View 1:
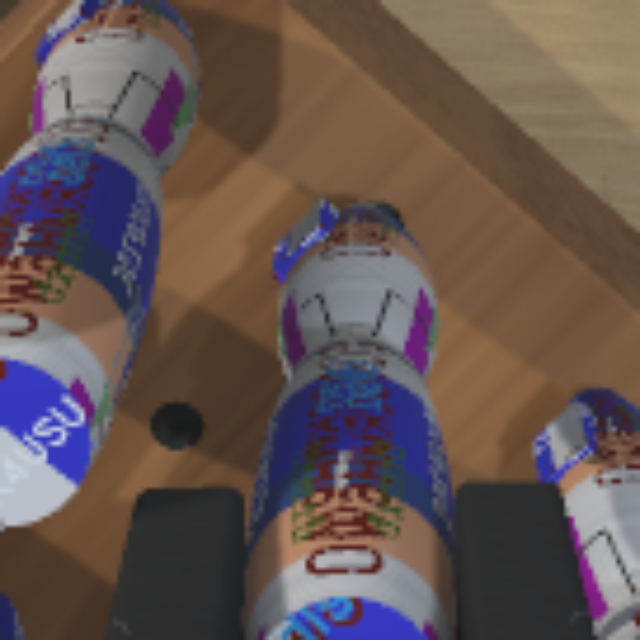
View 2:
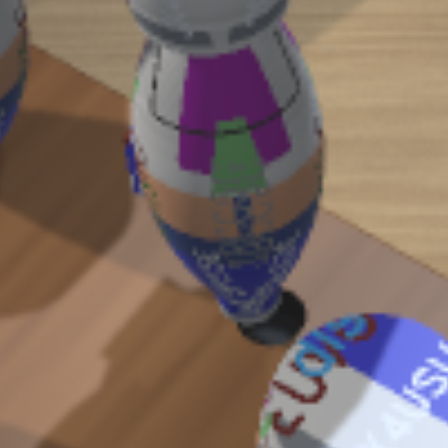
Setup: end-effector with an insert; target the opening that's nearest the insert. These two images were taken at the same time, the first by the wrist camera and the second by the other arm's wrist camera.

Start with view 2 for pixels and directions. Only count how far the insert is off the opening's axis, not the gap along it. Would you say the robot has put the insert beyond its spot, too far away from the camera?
Yes
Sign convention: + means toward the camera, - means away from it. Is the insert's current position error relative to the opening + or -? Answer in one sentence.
The error is -.
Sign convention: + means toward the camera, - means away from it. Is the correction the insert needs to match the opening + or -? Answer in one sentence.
The correction is +.
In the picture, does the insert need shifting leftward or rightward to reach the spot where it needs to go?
It needs shifting rightward.
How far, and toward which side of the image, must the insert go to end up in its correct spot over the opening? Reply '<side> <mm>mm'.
right 2.2mm
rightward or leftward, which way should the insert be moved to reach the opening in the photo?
rightward
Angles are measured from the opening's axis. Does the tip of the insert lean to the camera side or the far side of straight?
It leans to the camera side, by 7°.
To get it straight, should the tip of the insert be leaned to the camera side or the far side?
Lean it 7° to the far side.
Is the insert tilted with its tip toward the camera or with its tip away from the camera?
It's tilted 7° with its tip toward the camera.
